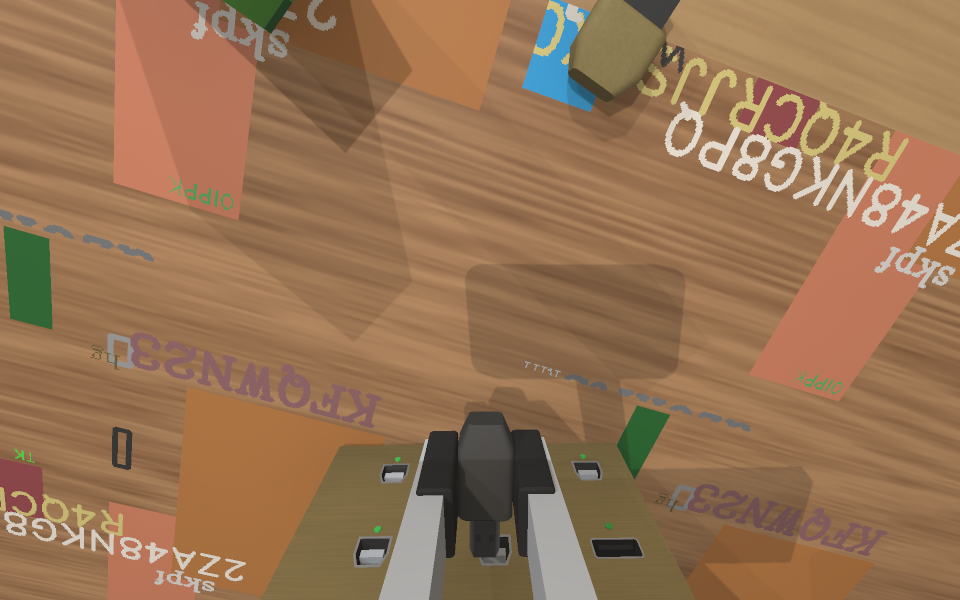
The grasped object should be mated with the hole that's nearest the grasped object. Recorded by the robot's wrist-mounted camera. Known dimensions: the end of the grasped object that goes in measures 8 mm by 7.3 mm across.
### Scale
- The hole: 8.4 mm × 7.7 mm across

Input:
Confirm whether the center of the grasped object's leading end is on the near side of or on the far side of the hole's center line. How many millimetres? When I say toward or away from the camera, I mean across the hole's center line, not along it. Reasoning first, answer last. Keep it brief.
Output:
Tip at x=484, y=547, hole at x=494, y=549
Gap along the axis ≈ 3.8 mm
Pushed straight in, it lands at x=484, y=557
Its miss has a component of 8.1 px to the near side
Scale that way ≈ 3.48 px/mm
Offset = 8.1 / 3.48 = 2.3 mm
Answer: Near side, 2.3 mm
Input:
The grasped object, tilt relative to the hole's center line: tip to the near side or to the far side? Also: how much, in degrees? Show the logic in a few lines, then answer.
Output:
Tip at x=484, y=547
30 mm back along its center line: x=485, y=441
If it were straight, that would be at x=482, y=454
The difference has a component of 15.0 px to the far side
At about 2.74 px/mm, that's 15.0 / 2.74 = 5.5 mm
Its rear end leans asin(5.5 / 30) = 11° that way, so its tip points to the near side
Answer: Near side, 11°
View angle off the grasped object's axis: 49°
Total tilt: 11°
